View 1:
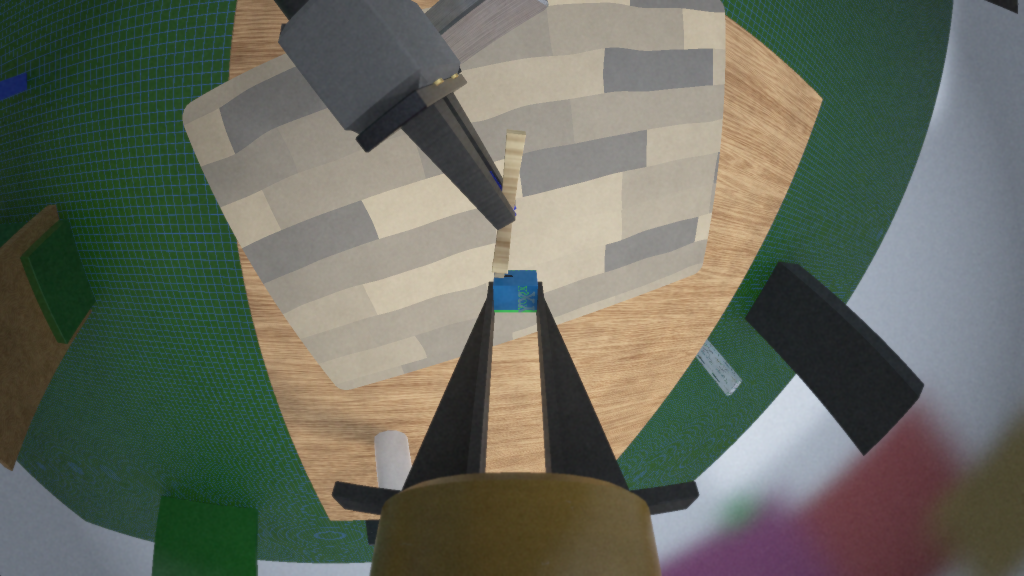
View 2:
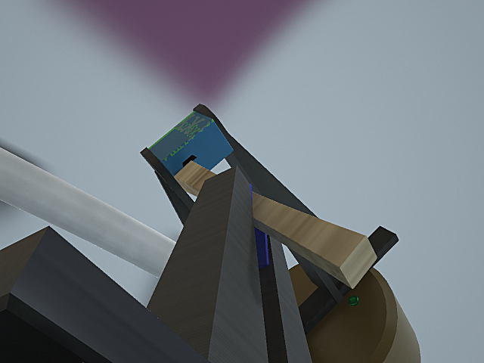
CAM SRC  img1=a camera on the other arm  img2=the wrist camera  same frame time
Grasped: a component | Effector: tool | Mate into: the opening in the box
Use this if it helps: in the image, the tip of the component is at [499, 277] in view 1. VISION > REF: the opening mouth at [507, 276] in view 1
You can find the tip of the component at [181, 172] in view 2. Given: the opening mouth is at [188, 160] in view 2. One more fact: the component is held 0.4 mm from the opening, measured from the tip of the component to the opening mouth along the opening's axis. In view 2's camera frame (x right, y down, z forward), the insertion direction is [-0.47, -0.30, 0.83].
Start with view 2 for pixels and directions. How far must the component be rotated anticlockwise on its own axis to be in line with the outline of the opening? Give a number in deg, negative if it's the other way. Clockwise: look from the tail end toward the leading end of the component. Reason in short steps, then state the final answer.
Across its leading end, its midline runs from [176, 177] to [187, 167]
Matched to the opening, that would run from [176, 177] to [187, 167]
So it's rolled about 0°
Answer: 0
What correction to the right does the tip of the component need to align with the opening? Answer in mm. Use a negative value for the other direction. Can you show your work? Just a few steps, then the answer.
Leading end at [181, 172], opening at [188, 160]
Gap along the axis ≈ 0.4 mm
Pushed straight in, it lands at [181, 172]
Its miss has a component of 8.1 px to the left
Scale that way ≈ 3.07 px/mm
Offset = 8.1 / 3.07 = 2.6 mm
Answer: +2.6
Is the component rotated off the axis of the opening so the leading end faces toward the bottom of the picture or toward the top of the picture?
Down
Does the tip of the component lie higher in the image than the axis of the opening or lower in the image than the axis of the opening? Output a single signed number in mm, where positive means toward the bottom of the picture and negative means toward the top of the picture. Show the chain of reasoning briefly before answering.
Leading end at [181, 172], opening at [188, 160]
Gap along the axis ≈ 0.4 mm
Pushed straight in, it lands at [181, 172]
Its miss has a component of 10.3 px toward the bottom of the picture
Scale that way ≈ 3.06 px/mm
Offset = 10.3 / 3.06 = 3.4 mm
Answer: +3.4
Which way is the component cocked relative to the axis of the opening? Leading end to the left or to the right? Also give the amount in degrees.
6° left
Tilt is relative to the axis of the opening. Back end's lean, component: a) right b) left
a
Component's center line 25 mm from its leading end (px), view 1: [504, 230]
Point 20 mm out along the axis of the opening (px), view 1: [507, 239]
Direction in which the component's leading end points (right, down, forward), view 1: [-0.12, 0.80, 0.59]
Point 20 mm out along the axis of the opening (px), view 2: [215, 180]
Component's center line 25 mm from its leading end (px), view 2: [224, 194]
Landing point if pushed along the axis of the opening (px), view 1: [499, 277]
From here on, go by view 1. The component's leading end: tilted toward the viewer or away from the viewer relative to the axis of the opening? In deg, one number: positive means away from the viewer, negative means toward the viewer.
+1
